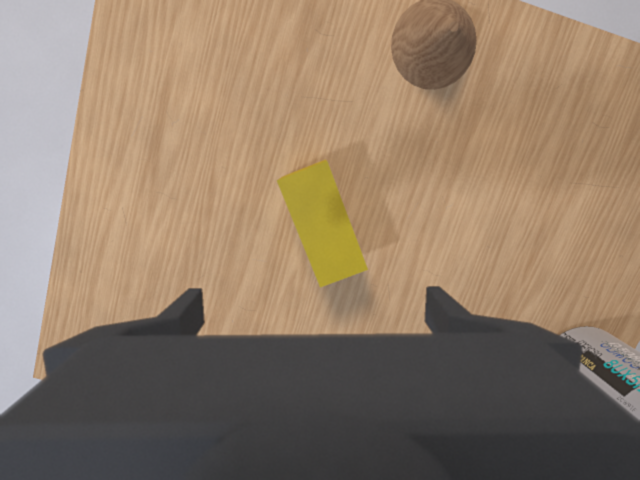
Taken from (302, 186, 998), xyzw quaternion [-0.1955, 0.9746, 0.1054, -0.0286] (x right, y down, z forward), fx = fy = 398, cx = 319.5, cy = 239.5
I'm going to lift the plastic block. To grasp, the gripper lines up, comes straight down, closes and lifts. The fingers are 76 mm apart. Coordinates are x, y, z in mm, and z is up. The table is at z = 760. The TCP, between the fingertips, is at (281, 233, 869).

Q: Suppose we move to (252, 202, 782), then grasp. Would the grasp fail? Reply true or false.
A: true
